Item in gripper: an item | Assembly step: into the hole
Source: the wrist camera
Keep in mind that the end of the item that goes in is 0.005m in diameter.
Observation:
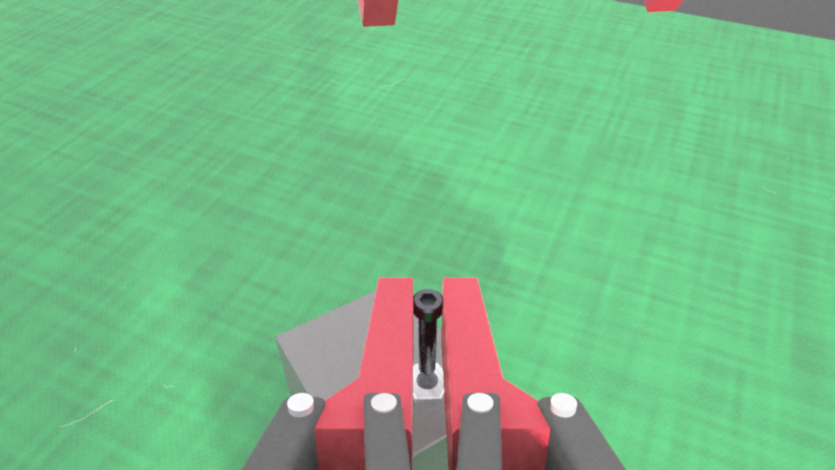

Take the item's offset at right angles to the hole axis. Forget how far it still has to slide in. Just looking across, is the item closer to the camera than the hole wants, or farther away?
farther away

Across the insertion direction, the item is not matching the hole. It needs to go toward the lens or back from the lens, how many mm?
Toward the lens, 3 mm.

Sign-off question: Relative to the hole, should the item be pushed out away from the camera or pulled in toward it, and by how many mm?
In toward the camera, 3 mm
